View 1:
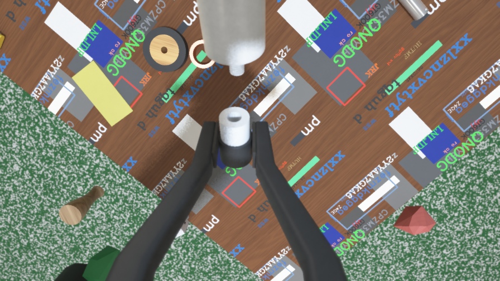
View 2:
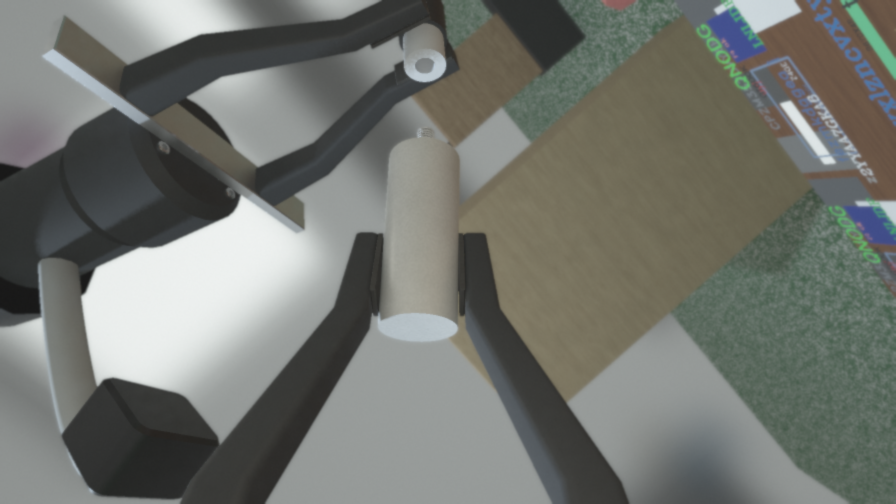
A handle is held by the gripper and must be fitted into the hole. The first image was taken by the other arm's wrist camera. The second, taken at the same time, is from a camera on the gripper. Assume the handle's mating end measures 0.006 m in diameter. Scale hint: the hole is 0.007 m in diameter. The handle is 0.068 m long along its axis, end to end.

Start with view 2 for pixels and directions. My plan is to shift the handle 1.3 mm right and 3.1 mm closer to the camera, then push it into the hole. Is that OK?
Not yet. Swing the handle's back end 5° right, pivoting on its tip. Then make that move, and guide it straight in.
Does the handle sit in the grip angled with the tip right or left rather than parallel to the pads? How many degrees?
Right, 1°
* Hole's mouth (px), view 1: (234, 117)
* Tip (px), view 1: (237, 71)
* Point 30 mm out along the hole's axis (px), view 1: (231, 62)
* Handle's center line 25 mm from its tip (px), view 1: (232, 12)
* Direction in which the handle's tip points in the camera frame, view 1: [0.03, 0.61, 0.79]
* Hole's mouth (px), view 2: (425, 65)
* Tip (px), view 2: (425, 132)
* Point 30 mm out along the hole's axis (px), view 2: (429, 131)
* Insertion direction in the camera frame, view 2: [-0.07, -0.87, 0.48]
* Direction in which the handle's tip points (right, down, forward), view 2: [0.01, -0.88, 0.48]
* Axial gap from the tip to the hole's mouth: 27.4 mm
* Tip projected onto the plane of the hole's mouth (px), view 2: (421, 72)
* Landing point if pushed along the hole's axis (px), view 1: (239, 120)
